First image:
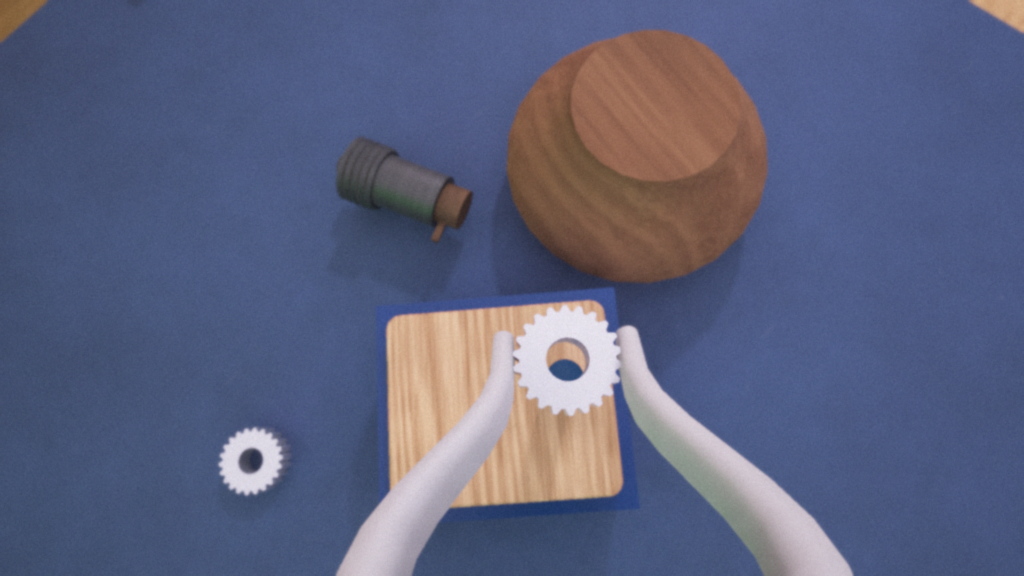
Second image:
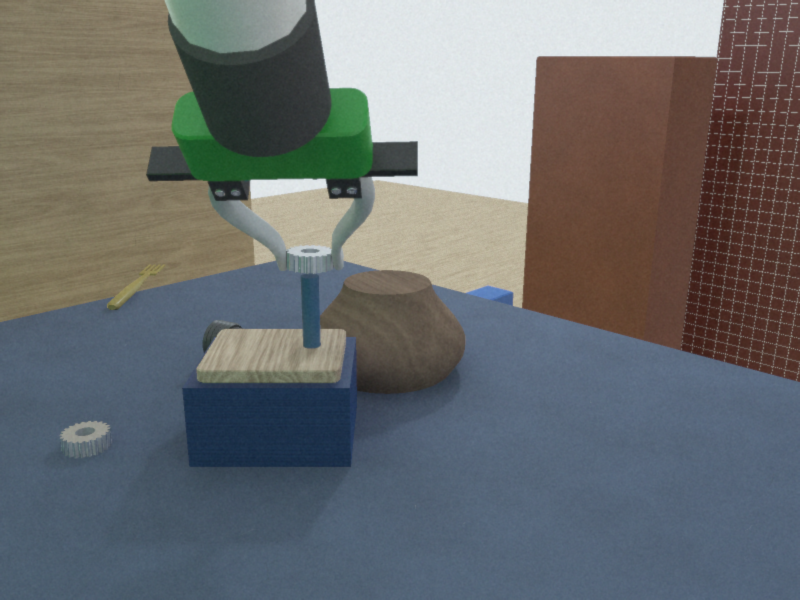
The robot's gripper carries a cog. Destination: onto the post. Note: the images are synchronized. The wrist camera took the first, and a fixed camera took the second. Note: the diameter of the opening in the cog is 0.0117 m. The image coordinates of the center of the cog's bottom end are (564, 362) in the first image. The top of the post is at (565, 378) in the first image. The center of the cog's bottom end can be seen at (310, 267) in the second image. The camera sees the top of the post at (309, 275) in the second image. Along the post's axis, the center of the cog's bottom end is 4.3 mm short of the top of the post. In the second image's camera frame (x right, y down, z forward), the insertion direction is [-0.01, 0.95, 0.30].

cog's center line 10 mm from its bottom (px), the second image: (310, 251)
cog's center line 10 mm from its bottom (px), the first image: (567, 359)
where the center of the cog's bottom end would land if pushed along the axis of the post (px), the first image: (563, 364)
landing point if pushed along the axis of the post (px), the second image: (310, 274)
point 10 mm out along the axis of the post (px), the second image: (309, 259)
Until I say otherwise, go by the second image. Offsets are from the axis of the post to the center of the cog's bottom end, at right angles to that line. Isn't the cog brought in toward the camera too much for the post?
No
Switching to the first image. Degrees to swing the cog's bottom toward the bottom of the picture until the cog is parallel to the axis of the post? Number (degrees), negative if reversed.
0.0
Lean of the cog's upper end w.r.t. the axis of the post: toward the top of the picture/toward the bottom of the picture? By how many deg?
0.0°
